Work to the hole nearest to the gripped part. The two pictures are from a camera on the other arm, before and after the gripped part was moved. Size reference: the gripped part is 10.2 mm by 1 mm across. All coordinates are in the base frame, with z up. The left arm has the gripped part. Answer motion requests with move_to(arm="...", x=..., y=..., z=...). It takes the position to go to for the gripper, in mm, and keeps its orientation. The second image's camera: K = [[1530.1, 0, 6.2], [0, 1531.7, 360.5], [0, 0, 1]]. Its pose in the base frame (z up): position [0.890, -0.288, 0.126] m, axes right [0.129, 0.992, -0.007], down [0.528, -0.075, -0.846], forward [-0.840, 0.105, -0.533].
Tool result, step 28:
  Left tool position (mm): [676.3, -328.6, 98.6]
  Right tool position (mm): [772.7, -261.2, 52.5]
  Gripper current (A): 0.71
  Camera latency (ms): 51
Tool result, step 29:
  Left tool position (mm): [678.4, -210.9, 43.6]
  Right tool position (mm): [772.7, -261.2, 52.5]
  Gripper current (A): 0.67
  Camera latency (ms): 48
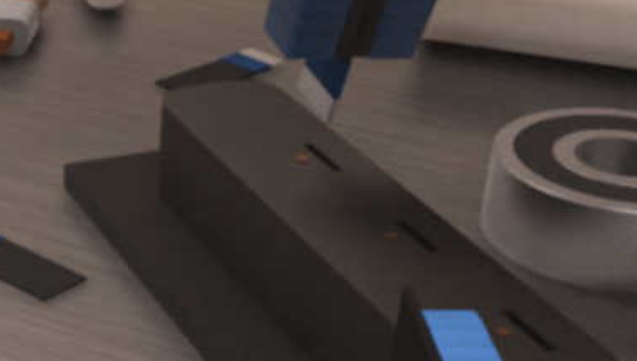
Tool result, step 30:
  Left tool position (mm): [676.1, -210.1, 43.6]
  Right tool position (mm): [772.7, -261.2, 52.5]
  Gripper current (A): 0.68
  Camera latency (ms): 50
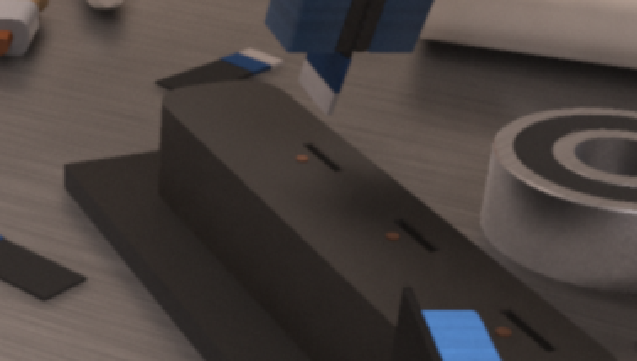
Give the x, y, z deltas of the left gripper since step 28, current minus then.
[-0.2, 118.5, -55.0]
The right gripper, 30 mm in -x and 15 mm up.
move_to(arm="right", x=742.7, y=-261.2, z=67.5)
